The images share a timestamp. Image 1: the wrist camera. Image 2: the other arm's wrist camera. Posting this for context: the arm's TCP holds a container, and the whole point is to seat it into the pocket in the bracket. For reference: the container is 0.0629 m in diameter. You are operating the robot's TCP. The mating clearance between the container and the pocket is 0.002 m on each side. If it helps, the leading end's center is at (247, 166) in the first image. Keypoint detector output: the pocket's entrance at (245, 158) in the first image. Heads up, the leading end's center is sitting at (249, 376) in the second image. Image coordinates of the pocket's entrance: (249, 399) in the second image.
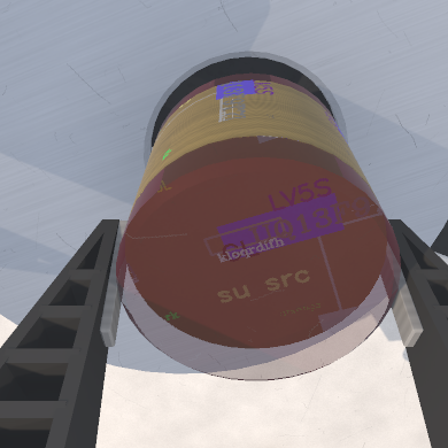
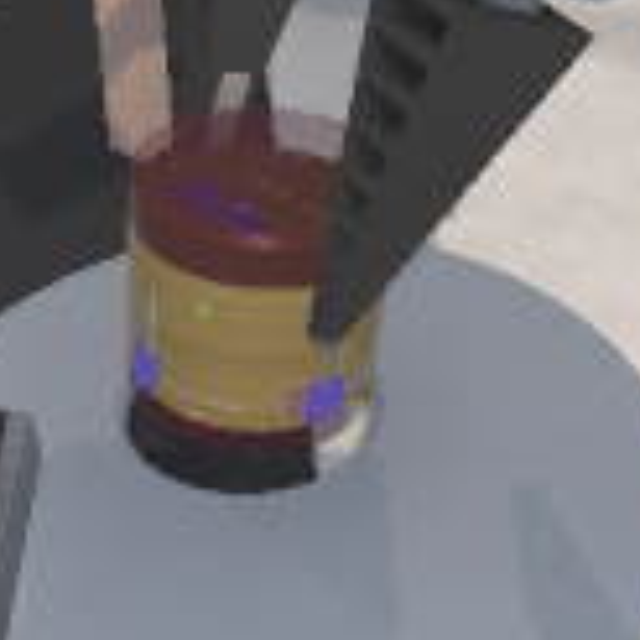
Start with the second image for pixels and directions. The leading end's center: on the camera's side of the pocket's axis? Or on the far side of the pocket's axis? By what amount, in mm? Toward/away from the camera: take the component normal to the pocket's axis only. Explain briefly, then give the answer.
The second image: leading end at (249, 376), pocket at (249, 399)
The first image: leading end at (247, 166), pocket at (245, 158)
Let g be the gap along the axis, d the offset away from the second image's camera, and s the offset to the right in the second image
s ≈ 0.3 mm
In the second image it looks 5.9 mm out along the axis: 0.76 g + 0.65 d = 5.9
In the first image it looks -0.1 mm across the axis (right is positive): 0.81 d - 0.59 s = -0.1
Solving: g = 7.7 mm, d = 0.1 mm
Answer: far side, 0.1 mm
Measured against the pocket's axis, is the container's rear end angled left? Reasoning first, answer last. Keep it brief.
Leading end at (249, 376)
50 mm back along its center line: (262, 213)
If it were straight, that would be at (239, 213)
The difference has a component of 22.5 px right
At about 4.24 px/mm, that's 22.5 / 4.24 = 5.3 mm
Its rear end leans asin(5.3 / 50) = 6° that way, so its leading end points left
Answer: no
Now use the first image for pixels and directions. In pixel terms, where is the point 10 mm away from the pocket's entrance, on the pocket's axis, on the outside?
(247, 168)
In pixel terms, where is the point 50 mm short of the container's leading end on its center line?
(253, 255)
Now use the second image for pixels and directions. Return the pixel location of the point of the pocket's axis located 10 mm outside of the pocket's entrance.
(247, 369)
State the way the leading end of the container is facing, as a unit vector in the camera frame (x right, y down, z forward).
[-0.11, 0.75, 0.65]
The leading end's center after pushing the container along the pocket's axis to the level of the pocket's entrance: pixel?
(250, 398)
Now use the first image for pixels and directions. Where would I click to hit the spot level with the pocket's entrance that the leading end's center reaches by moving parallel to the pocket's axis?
(245, 159)
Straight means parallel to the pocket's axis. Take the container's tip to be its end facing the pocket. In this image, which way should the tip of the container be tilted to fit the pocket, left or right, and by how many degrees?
Left, 4 degrees
